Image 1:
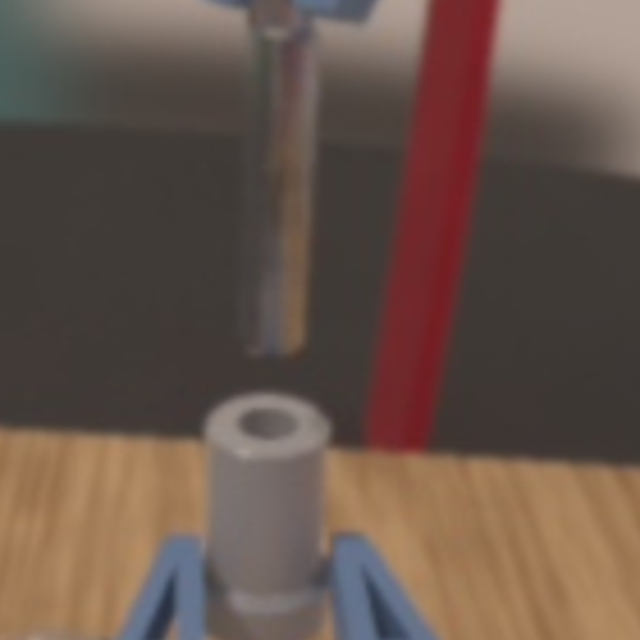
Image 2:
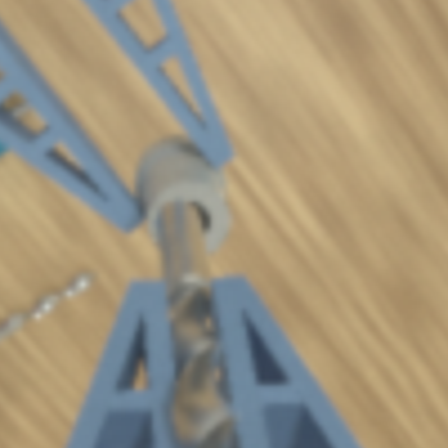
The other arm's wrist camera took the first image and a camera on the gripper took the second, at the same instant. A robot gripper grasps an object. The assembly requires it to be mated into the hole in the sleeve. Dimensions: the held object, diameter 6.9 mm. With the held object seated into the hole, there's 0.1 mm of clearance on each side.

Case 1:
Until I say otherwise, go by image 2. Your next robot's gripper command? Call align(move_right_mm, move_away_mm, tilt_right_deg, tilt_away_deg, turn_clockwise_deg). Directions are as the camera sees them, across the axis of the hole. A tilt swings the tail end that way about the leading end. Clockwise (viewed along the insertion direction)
align(1.7, 4.8, 1, -1, 0)

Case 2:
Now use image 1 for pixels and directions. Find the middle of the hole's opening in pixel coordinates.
(267, 423)

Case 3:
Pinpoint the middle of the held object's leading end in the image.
(270, 343)

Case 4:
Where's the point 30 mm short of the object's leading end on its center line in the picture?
(282, 61)

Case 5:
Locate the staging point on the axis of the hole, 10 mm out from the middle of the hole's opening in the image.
(270, 345)

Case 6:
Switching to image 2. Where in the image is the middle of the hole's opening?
(189, 222)

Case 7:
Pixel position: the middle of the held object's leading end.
(177, 220)

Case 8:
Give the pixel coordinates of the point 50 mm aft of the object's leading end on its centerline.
(198, 357)

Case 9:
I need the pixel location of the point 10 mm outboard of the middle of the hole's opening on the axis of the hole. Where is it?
(193, 240)

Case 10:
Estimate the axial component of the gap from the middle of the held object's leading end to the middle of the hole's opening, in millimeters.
12.7 mm

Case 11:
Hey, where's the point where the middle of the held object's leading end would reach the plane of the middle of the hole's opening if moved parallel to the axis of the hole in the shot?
(172, 197)

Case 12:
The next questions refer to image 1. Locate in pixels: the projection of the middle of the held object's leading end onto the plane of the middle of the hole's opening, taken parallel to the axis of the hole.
(266, 447)
